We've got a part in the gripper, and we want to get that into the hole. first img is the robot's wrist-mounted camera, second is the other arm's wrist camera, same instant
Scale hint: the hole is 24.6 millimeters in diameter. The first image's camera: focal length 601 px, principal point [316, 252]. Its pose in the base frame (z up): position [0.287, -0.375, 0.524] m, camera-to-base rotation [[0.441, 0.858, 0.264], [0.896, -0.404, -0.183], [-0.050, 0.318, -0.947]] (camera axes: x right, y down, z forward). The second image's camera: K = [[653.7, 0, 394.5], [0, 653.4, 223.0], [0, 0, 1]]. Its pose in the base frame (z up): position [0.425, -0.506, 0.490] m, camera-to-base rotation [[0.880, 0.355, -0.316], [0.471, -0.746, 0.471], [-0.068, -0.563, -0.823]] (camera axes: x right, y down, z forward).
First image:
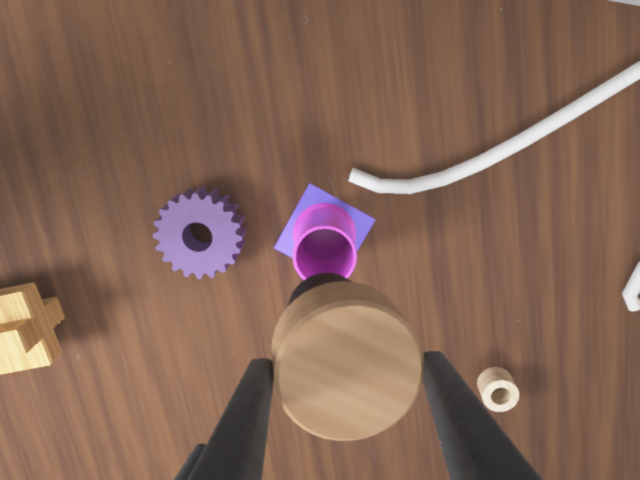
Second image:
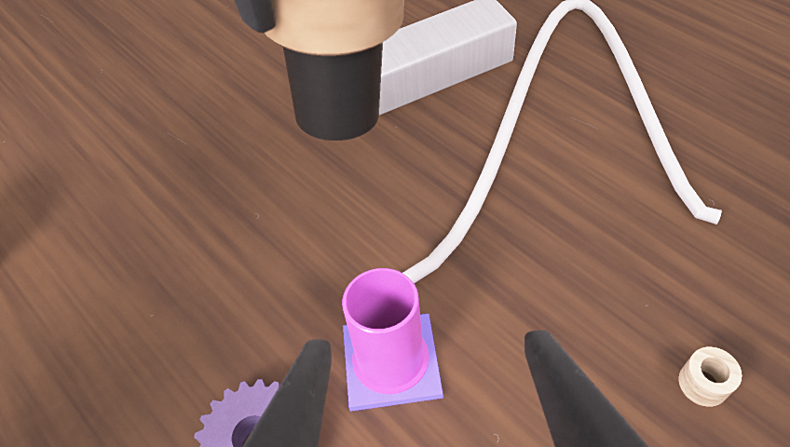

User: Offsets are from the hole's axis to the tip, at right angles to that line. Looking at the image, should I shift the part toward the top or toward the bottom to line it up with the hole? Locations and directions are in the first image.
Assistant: Shift it toward the bottom of the image.

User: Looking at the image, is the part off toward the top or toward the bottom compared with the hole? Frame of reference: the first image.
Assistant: It's off toward the top of the image.

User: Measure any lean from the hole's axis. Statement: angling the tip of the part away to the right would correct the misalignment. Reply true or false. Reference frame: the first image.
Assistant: true

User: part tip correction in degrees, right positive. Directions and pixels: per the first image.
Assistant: 7

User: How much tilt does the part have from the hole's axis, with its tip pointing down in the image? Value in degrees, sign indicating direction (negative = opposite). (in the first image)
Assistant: 0
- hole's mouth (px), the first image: [324, 256]
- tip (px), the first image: [325, 309]
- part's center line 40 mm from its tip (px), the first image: [348, 368]
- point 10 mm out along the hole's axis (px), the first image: [324, 263]
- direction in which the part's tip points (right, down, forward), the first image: [-0.11, -0.24, 0.97]
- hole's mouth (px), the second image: [380, 298]
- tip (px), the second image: [337, 114]
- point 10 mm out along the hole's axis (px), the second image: [377, 283]
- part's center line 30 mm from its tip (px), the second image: [331, 8]
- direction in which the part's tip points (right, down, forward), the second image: [-0.02, 0.69, 0.72]
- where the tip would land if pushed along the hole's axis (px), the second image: [370, 287]
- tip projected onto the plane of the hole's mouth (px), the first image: [324, 242]
